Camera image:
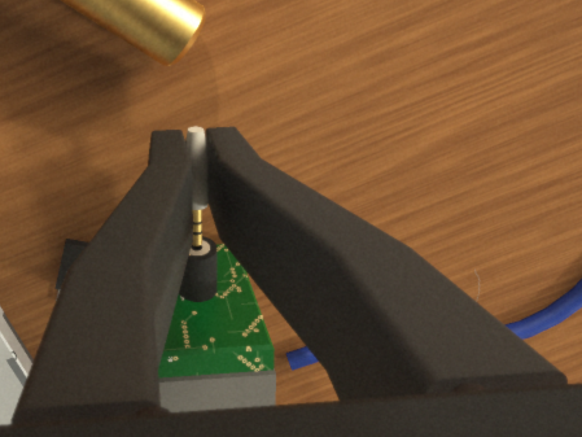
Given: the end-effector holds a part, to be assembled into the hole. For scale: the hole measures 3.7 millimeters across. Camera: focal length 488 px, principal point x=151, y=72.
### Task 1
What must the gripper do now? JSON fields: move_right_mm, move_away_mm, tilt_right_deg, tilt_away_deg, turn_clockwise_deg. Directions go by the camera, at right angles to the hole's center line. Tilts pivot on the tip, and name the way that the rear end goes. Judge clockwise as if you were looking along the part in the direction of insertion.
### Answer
{"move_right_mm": 0.0, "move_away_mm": 0.1, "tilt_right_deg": 0, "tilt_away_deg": 0, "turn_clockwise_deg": 0}
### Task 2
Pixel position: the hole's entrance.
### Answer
x=196, y=247
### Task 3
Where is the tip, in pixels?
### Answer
x=196, y=243
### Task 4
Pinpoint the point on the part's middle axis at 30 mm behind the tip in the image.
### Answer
x=195, y=155
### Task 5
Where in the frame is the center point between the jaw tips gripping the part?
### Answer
x=194, y=164
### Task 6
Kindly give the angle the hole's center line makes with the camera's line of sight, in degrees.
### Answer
55°
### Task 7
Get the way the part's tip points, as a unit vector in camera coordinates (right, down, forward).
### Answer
[0.03, 0.97, 0.26]
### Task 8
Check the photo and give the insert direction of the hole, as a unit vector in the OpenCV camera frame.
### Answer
[0.04, 0.97, 0.26]
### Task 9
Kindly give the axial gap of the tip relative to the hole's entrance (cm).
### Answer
0.14 cm
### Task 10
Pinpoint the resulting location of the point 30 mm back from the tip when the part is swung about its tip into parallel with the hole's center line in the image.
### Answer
x=195, y=155
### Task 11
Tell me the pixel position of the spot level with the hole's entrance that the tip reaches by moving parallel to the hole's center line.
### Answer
x=196, y=247
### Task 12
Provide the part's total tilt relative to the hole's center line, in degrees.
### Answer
0°
